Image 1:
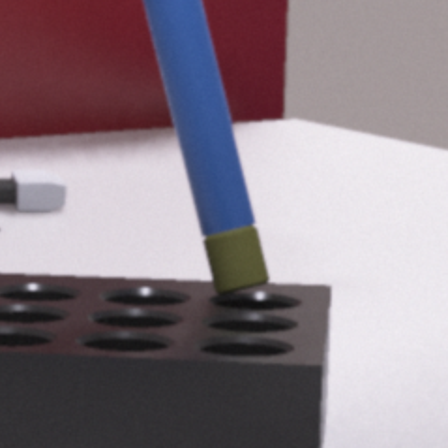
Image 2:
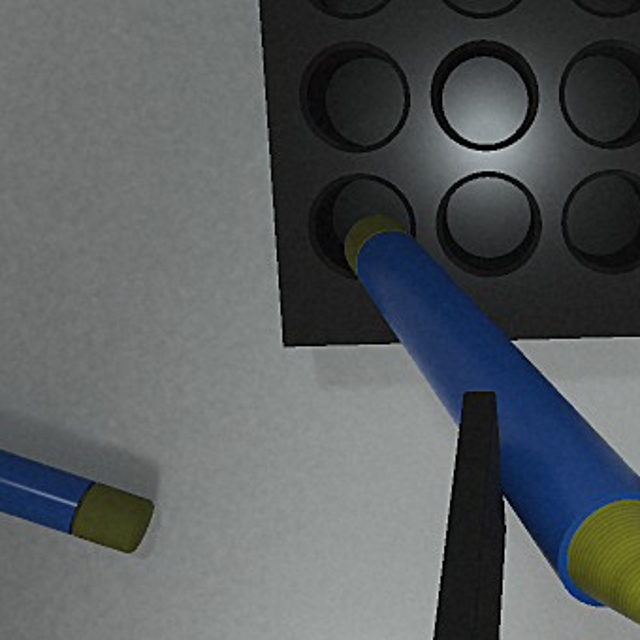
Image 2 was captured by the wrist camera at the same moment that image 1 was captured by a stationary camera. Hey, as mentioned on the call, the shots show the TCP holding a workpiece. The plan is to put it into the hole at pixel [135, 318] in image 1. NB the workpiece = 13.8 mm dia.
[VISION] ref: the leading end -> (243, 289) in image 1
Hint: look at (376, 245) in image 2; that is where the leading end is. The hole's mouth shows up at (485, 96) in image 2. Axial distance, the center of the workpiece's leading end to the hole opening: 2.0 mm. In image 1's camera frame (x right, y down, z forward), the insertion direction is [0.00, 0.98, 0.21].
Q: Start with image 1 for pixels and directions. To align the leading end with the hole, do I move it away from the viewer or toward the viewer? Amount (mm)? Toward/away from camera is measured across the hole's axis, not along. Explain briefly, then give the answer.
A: Leading end at (243, 289), hole at (135, 318)
Gap along the axis ≈ 2.0 mm
Pushed straight in, it lands at (243, 297)
Its miss has a component of 23.5 px away from the viewer
Scale that way ≈ 0.81 px/mm
Offset = 23.5 / 0.81 = 29.0 mm
Answer: Toward, 29.0 mm
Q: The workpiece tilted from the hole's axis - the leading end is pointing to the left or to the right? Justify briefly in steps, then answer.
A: Leading end at (243, 289)
50 mm back along its center line: (194, 92)
If it were straight, that would be at (250, 86)
The difference has a component of 55.2 px to the left
At about 4.13 px/mm, that's 55.2 / 4.13 = 13.4 mm
Its back end leans asin(13.4 / 50) = 16° that way, so its leading end points to the right
Answer: Right
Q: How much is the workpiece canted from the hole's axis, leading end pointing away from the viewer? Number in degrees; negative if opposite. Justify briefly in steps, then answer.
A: If it were straight, the workpiece would be seen about 79° from end-on
It's seen about 89° from end-on
Its back end leans 89 - 79 = 10° away from the viewer, so its leading end points toward the viewer
Answer: -10
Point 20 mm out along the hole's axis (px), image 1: (137, 235)
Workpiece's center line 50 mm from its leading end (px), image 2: (433, 317)
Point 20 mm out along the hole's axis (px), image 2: (484, 92)
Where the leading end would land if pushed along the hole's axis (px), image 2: (377, 245)
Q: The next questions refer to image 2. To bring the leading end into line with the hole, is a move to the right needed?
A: Yes
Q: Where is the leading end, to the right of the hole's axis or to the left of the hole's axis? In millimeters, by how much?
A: Left, 23.4 mm
